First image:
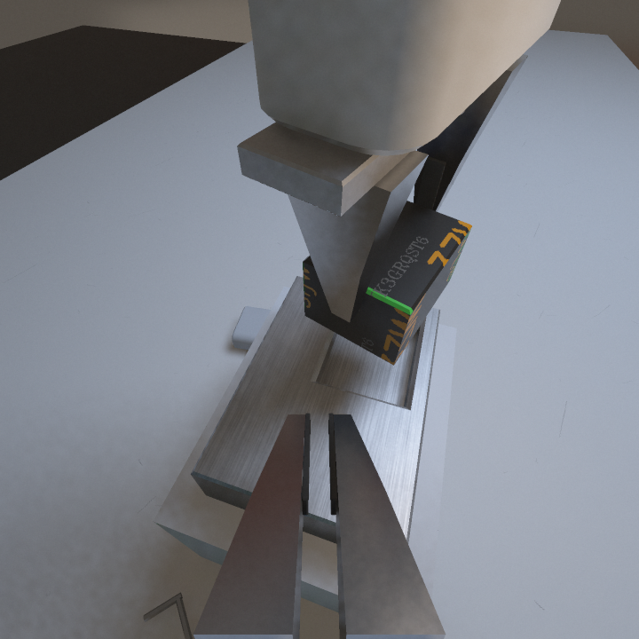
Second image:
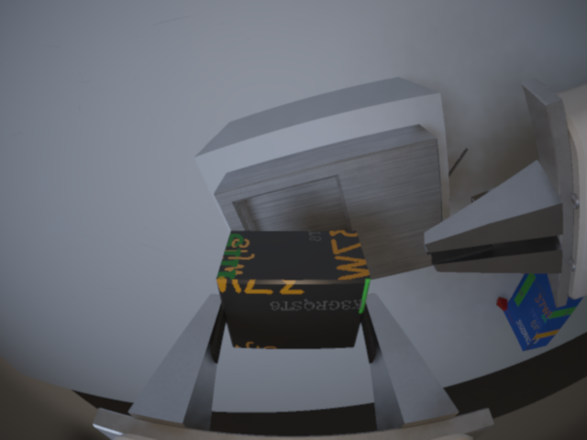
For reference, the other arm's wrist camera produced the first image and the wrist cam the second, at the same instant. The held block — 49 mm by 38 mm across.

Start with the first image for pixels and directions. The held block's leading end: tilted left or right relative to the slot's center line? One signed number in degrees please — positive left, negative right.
0.0
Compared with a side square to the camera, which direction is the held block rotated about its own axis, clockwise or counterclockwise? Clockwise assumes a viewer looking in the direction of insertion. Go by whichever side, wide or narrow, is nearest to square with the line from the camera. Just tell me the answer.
Clockwise
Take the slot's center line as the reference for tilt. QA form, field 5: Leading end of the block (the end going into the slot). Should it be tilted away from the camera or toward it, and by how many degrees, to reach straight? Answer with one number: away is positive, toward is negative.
-3.4°
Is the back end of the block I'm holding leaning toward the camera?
Yes.
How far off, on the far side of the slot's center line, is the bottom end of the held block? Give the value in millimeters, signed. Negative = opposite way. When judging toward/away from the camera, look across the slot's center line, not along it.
0.0
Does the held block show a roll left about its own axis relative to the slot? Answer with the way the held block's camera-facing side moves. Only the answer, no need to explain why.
Yes
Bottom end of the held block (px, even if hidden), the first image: [379, 299]
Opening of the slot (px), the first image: [372, 346]
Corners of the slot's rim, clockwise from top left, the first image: [346, 299], [422, 317], [406, 405], [315, 379]
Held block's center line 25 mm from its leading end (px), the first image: [389, 251]
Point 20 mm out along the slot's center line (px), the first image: [379, 317]
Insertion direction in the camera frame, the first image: [-0.02, 0.66, 0.75]
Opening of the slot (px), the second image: [295, 224]
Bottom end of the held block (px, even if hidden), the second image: [293, 266]
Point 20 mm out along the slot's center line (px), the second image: [293, 249]
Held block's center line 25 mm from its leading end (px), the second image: [293, 311]
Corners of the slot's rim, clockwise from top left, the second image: [236, 203], [335, 178], [351, 244], [263, 262]
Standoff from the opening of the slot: 30.7 mm
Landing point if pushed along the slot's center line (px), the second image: [296, 226]
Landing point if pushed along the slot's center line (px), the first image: [370, 345]
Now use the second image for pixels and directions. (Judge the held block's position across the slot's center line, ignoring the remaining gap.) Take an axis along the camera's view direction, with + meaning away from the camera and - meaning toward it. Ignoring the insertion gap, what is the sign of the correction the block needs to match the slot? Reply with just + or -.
-
